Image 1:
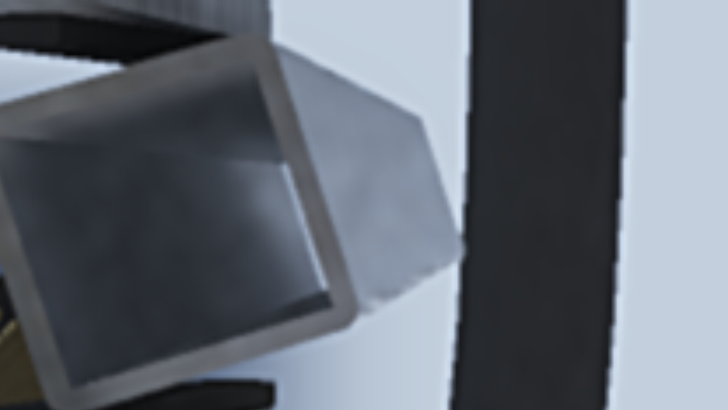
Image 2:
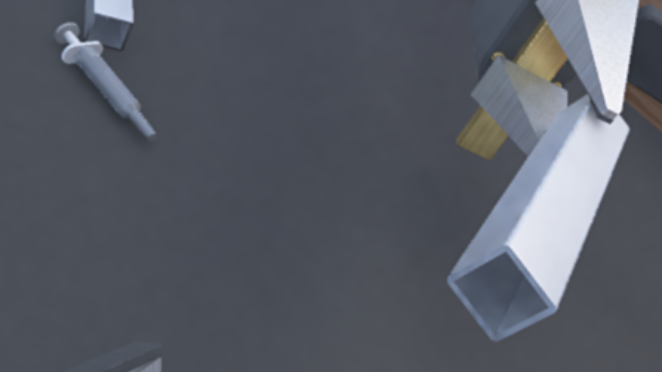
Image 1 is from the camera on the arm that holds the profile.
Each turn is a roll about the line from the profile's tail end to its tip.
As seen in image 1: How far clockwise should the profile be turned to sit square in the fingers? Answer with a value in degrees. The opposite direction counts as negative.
17.5
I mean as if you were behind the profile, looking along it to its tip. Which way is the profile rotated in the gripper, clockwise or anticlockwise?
anticlockwise
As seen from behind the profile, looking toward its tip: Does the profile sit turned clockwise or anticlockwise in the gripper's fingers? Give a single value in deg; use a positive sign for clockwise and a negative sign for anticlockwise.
-17.5
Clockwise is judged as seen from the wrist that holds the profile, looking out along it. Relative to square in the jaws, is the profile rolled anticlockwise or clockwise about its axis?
anticlockwise
